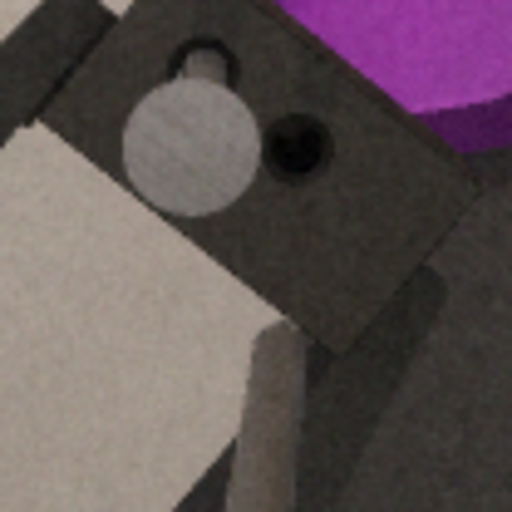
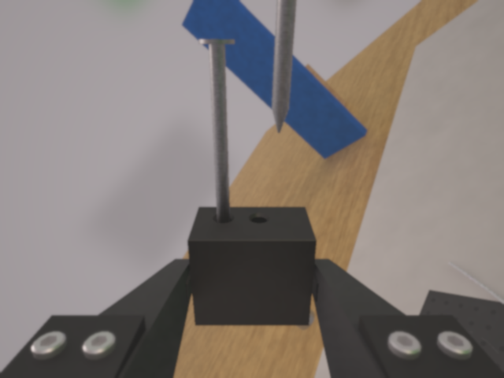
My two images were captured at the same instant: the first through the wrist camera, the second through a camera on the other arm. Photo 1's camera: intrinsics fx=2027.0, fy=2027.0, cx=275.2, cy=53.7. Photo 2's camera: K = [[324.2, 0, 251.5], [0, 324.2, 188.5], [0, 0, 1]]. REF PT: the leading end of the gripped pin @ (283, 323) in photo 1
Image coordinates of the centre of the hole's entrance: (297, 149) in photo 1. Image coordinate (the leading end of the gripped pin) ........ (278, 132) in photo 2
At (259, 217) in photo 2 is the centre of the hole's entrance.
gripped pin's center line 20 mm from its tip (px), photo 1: (271, 416)
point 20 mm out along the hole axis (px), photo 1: (305, 182)
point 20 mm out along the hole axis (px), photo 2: (259, 157)
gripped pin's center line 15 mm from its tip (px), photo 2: (282, 71)
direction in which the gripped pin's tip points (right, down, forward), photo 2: [-0.01, 0.86, 0.51]
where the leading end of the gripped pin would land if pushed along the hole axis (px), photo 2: (275, 232)
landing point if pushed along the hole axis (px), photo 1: (276, 253)

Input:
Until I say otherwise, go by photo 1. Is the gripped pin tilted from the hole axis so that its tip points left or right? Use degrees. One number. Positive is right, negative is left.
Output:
+3.8

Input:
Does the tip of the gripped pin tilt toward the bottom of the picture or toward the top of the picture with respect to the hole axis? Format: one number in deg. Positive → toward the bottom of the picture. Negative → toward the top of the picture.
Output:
-6.0

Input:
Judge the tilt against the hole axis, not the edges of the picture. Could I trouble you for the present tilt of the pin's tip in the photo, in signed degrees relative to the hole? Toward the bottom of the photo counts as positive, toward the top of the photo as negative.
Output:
-6.0°

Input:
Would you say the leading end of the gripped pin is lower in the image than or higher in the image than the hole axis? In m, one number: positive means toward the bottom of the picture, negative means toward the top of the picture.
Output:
+0.0097

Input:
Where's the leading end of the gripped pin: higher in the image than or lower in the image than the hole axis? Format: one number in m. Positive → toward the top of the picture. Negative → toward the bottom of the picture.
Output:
-0.0097

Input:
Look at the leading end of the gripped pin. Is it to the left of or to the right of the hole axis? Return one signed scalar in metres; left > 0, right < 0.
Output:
+0.0020

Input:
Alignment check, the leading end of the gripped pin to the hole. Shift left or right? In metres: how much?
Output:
0.0020 m right
